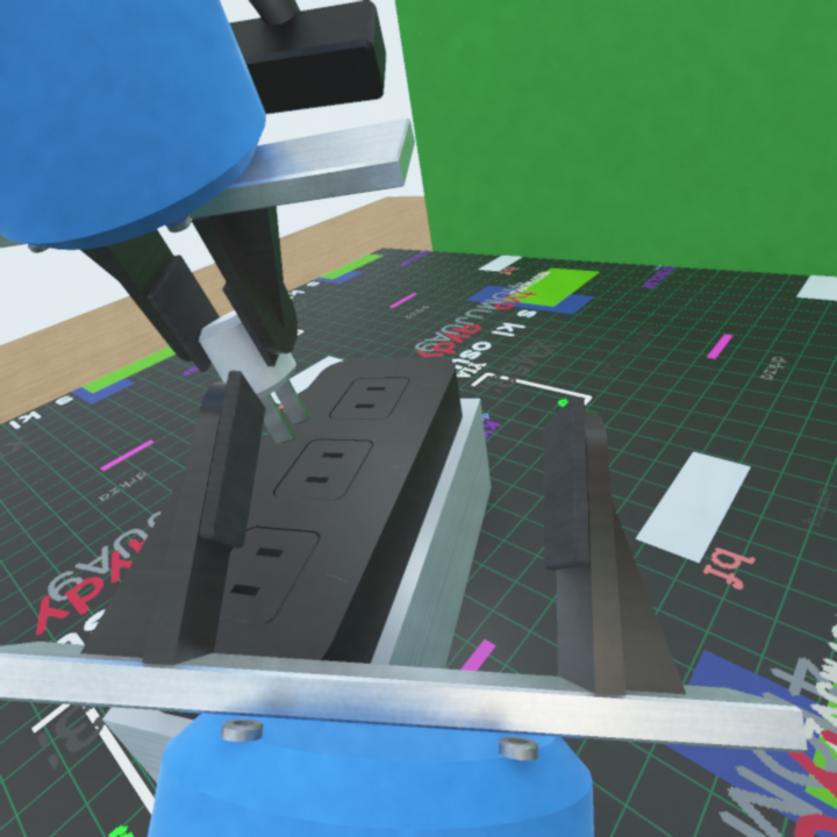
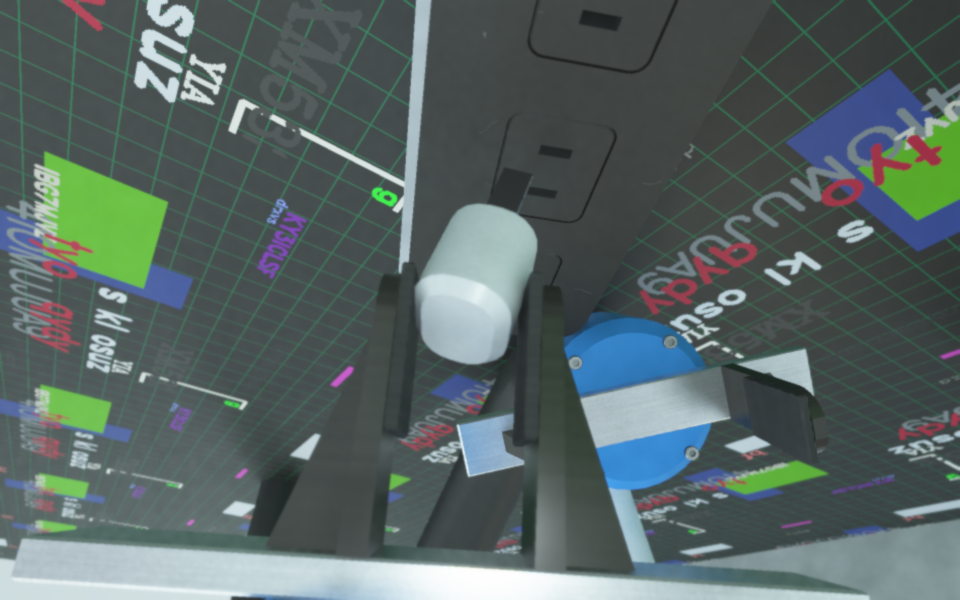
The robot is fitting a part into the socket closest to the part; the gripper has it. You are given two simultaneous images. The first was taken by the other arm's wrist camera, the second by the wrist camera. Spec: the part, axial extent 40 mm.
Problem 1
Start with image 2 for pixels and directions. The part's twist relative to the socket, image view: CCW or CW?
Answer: CCW
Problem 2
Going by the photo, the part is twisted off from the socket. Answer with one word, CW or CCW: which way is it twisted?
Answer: CCW
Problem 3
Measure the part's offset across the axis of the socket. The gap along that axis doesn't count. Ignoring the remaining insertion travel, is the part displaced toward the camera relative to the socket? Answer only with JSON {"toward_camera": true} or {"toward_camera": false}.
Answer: {"toward_camera": true}
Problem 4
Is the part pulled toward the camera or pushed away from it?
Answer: pulled
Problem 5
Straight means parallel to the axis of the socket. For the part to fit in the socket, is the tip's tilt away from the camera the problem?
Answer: Yes
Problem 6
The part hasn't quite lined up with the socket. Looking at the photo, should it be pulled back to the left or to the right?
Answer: It should be pulled back to the right.
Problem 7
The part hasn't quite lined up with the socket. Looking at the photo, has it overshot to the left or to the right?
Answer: It has overshot to the left.
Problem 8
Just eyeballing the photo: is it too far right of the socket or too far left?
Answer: It's too far left.
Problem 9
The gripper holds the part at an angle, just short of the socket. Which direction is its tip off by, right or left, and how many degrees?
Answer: Right, 14 degrees
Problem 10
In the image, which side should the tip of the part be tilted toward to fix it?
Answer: Left
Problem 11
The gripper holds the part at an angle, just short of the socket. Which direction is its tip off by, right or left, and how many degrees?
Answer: Right, 14 degrees
